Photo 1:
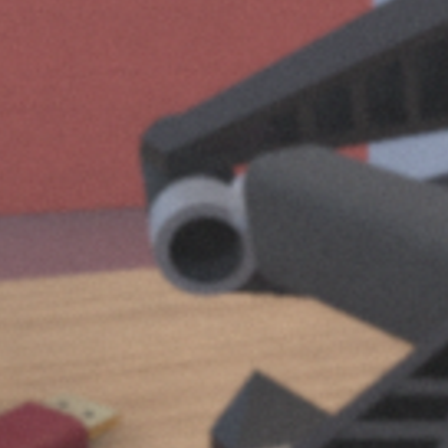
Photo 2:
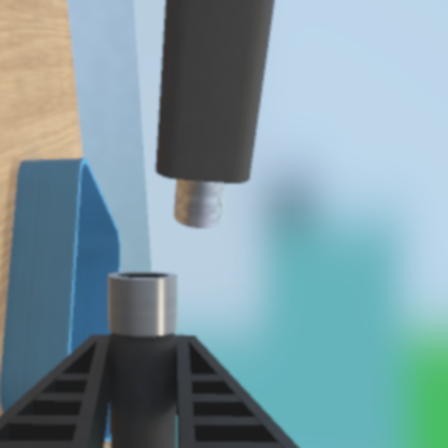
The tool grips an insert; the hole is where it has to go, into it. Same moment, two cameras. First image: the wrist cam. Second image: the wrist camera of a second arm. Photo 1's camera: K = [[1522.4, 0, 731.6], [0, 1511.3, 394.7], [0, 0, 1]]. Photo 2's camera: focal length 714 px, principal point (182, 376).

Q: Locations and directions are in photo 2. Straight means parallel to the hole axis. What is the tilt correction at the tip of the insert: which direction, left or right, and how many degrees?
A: Right, 4°
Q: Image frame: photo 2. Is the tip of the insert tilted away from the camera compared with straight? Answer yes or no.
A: yes
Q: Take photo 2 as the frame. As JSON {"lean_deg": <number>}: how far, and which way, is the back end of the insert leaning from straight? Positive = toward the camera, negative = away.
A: {"lean_deg": 22}
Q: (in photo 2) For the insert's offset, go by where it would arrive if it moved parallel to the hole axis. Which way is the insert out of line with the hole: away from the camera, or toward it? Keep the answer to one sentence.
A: It is out of line toward the camera.
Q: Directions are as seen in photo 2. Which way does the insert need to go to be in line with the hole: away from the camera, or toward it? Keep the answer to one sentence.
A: It needs to go away from the camera.
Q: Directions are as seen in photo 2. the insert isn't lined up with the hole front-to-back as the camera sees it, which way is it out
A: forward, toward the camera
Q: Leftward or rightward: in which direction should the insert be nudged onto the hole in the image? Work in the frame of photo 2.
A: Leftward
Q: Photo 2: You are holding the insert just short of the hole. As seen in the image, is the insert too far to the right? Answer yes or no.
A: Yes
